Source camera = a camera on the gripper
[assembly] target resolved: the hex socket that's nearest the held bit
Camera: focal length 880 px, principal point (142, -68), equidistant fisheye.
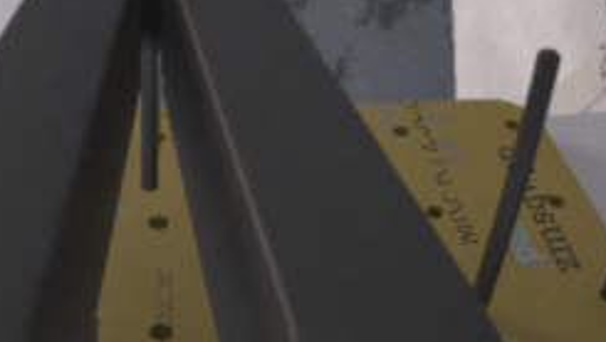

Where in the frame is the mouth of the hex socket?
(158, 222)

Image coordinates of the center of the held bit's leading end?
(149, 187)

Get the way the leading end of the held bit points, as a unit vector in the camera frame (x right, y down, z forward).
[0.00, 0.92, 0.39]

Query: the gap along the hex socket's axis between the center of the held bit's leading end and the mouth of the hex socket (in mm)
9.9

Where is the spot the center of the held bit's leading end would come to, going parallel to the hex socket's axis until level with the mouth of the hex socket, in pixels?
(149, 229)

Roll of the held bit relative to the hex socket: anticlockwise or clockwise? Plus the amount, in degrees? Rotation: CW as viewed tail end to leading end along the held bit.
Can't tell exactly from this view: somewhere between 6° clockwise and 40° anticlockwise. A closer look or another angle would help.
